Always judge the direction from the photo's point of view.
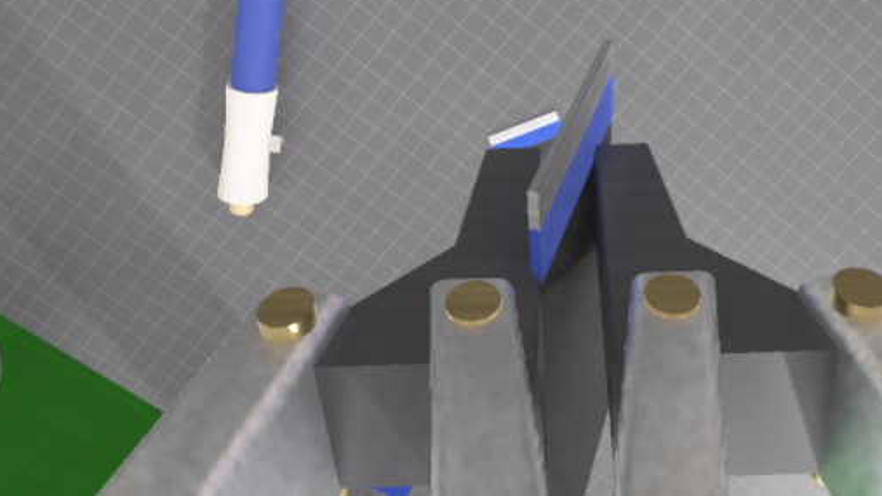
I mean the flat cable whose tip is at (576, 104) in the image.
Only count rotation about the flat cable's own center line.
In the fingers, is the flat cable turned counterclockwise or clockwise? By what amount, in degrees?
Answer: Clockwise, 17°
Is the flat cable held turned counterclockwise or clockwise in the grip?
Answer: Clockwise
